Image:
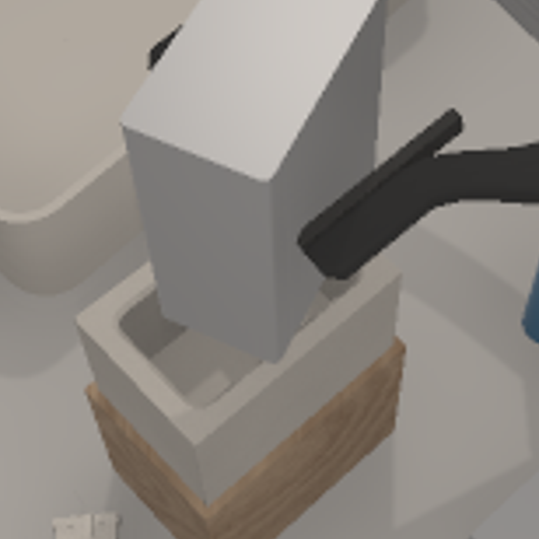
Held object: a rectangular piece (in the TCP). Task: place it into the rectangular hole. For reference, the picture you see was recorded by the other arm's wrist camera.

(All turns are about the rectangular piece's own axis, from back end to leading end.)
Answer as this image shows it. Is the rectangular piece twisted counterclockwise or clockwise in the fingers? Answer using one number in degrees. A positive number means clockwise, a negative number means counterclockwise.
-28.3
